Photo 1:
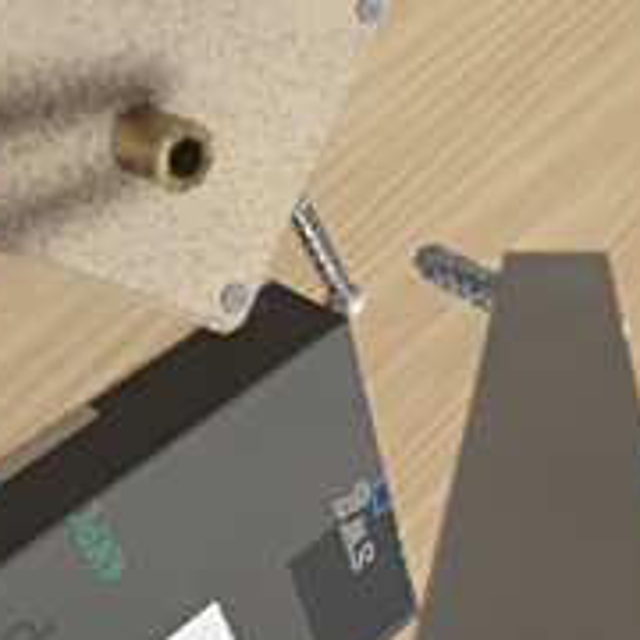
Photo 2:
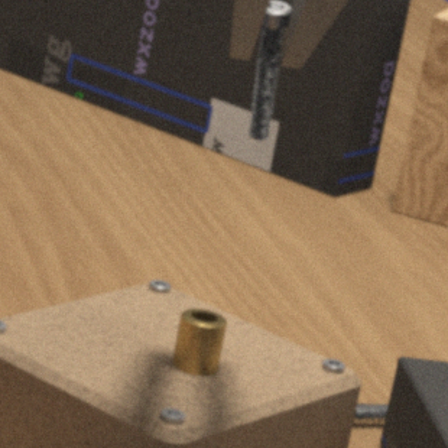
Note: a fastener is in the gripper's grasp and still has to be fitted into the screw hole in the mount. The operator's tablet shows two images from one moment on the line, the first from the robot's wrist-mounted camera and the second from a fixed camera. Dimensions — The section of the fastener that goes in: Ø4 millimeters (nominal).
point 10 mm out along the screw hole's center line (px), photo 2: [213, 268]
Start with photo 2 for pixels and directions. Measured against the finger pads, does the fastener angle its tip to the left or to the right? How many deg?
right, 4.1 degrees
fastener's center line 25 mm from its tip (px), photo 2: [273, 14]
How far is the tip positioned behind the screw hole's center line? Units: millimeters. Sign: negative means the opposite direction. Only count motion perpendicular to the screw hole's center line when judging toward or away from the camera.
+5.6
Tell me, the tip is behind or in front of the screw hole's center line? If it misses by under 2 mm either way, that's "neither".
behind
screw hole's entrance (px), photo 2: [204, 316]
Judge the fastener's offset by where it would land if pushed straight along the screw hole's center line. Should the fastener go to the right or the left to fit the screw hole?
It should go to the left.
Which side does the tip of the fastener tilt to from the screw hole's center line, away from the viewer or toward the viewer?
away
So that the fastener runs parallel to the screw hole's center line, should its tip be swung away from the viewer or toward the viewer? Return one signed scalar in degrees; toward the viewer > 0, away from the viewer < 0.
+9.6
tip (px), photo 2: [258, 136]
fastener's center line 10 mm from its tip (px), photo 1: [487, 289]
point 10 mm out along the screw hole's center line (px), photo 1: [234, 178]
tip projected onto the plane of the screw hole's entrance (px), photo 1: [225, 175]
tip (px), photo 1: [427, 259]
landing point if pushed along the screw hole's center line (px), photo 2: [225, 310]
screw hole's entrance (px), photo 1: [186, 158]
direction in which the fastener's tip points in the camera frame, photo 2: [-0.09, 0.89, 0.44]
